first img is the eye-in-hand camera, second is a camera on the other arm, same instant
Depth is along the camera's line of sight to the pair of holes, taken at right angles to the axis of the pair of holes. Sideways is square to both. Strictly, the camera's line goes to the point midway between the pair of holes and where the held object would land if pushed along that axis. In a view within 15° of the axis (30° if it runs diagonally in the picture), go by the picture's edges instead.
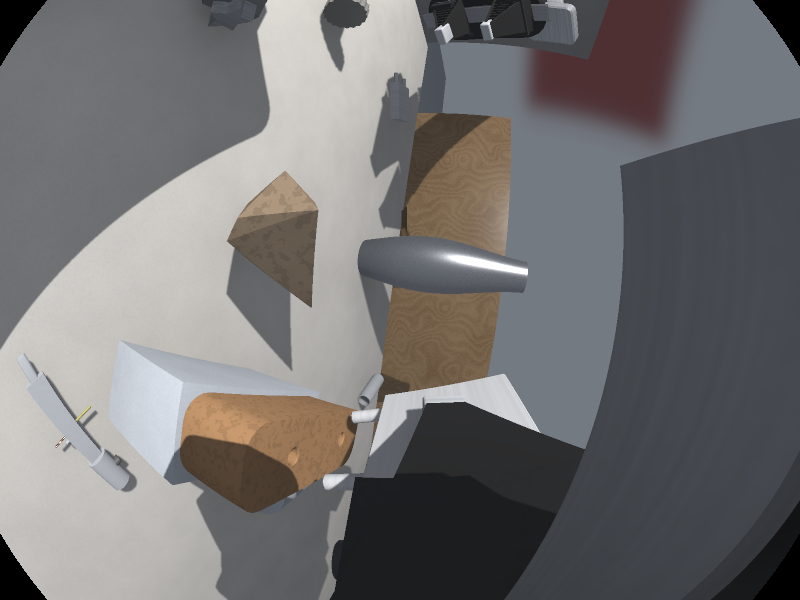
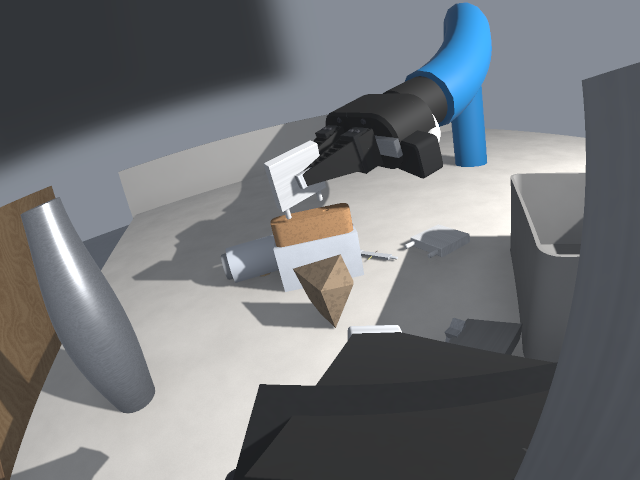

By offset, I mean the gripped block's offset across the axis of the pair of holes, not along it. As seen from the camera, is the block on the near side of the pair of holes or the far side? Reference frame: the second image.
near

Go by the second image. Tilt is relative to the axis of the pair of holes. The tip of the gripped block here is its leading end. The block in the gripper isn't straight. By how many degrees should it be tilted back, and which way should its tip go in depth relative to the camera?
20°, tip toward the camera

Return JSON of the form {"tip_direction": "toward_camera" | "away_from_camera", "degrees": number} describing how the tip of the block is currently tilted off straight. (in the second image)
{"tip_direction": "away_from_camera", "degrees": 20}

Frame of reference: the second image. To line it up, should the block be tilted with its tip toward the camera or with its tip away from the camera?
Tilt it 20° with its tip toward the camera.

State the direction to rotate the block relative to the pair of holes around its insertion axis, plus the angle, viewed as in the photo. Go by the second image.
clockwise, 28°

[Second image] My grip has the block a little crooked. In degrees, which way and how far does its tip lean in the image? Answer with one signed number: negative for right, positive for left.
-2°

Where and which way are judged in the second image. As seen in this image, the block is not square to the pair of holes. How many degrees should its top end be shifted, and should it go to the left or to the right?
2 degrees, to the right
